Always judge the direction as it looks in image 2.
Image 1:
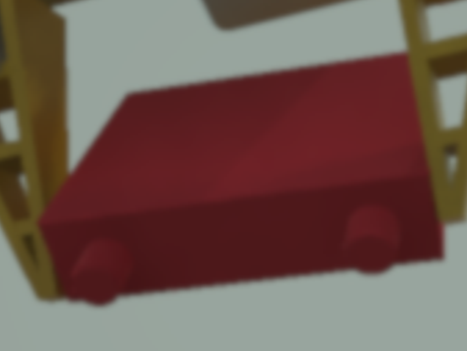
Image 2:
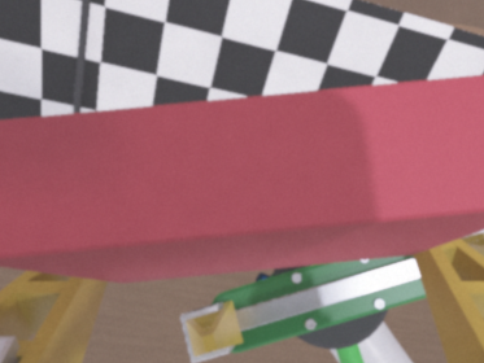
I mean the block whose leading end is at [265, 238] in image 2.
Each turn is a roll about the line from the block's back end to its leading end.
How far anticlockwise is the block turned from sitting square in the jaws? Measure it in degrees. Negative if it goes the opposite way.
+5.4
